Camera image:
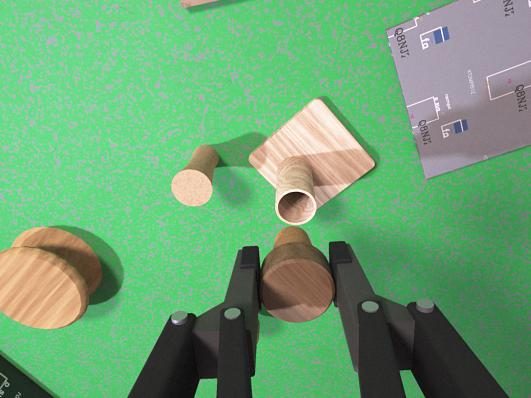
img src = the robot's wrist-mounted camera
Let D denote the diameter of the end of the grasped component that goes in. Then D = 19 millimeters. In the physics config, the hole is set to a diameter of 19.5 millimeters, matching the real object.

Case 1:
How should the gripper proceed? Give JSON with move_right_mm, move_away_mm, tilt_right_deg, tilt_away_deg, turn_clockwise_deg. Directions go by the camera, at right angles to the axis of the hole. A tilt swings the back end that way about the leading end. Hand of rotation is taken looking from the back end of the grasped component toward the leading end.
{"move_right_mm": 2.3, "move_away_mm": 7.9, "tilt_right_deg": -2, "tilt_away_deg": 7, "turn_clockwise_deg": 0}
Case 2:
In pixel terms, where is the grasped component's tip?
(292, 241)
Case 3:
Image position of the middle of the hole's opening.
(295, 207)
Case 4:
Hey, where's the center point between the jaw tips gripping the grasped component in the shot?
(294, 266)
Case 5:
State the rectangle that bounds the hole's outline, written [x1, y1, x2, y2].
[277, 191, 313, 222]
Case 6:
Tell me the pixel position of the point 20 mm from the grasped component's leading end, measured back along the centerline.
(294, 264)
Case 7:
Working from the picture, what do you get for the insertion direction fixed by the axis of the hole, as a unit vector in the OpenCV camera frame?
[0.04, -0.47, 0.88]
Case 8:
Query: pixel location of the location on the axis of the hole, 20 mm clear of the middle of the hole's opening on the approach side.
(296, 226)
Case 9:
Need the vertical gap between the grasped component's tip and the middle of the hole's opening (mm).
45
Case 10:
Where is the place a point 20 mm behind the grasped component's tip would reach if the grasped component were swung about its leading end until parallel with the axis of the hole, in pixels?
(292, 269)
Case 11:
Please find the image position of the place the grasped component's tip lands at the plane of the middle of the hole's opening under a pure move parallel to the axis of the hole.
(290, 194)
